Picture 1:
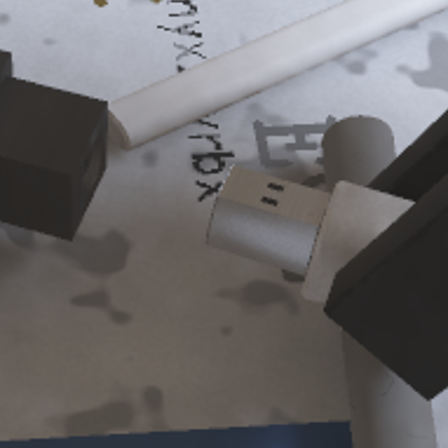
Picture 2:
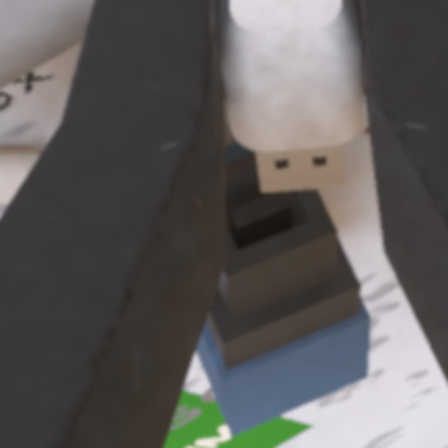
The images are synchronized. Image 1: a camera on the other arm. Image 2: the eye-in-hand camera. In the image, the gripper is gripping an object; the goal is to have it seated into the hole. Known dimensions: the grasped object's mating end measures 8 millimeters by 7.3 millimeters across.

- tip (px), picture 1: (216, 206)
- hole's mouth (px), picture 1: (89, 171)
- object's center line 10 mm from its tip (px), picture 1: (301, 232)
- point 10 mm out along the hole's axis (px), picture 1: (169, 193)
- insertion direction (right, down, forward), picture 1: [-0.93, -0.27, 0.24]
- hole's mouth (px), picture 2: (260, 205)
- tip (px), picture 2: (301, 156)
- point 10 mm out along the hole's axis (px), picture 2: (256, 165)
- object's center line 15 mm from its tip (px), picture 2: (293, 78)
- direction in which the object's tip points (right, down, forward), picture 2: [0.06, 0.55, 0.83]
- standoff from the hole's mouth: 16.5 mm
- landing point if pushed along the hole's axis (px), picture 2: (303, 223)
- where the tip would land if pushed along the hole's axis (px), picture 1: (80, 170)

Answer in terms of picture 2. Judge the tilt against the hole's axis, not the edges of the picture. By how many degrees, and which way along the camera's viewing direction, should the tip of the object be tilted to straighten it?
3° away from the camera

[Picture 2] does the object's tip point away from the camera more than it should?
no

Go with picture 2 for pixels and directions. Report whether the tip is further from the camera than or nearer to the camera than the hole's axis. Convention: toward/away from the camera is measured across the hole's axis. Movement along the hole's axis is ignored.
nearer

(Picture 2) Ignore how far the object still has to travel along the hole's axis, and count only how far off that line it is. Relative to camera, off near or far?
Near

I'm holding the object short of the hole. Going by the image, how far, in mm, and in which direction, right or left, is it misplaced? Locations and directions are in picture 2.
4.4 mm, right

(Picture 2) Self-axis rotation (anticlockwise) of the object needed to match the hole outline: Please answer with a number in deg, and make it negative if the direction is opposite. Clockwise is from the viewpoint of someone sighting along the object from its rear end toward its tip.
+20

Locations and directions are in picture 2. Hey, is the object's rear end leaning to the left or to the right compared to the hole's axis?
left
